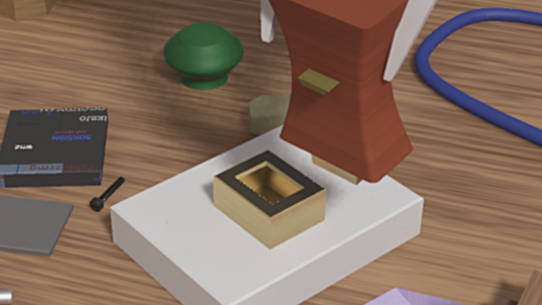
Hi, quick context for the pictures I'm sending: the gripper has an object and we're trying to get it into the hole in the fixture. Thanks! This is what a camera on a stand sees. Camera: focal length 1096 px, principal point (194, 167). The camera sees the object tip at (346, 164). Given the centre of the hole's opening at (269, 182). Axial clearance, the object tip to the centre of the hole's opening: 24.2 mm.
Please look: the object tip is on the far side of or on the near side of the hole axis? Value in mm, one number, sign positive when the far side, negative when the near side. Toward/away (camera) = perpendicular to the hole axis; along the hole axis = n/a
-20.5
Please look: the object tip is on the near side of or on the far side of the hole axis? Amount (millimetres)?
near side, 20.5 mm
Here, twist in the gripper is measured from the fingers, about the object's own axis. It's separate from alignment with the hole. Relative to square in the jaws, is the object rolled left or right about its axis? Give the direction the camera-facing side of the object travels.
left
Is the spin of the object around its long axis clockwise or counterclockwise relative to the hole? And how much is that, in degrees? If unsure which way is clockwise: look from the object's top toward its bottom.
counterclockwise, 8 degrees
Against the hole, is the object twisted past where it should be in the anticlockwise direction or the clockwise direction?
anticlockwise
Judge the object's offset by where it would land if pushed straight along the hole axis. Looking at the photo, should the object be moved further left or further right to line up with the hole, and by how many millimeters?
Further left, 25.9 mm
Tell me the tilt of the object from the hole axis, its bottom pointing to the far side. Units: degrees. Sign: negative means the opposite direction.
6
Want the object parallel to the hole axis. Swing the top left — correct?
no
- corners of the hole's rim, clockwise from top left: (238, 176), (266, 163), (300, 187), (272, 202)
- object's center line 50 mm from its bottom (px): (338, 39)
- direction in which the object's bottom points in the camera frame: [0.14, 0.74, 0.66]
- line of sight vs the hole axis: 53 degrees
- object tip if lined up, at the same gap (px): (270, 126)
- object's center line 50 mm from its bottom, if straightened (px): (355, 29)
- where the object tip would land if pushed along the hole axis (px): (342, 221)
